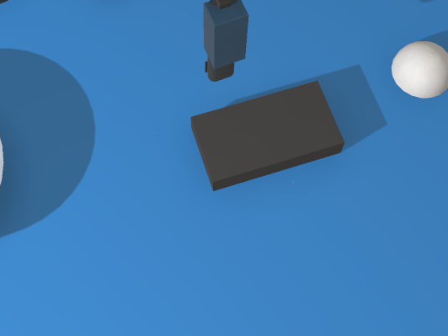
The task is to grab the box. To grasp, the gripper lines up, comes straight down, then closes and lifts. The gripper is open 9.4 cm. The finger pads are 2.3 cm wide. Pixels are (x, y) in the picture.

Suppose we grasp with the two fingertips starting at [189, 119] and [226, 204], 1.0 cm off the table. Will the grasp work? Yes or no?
Yes
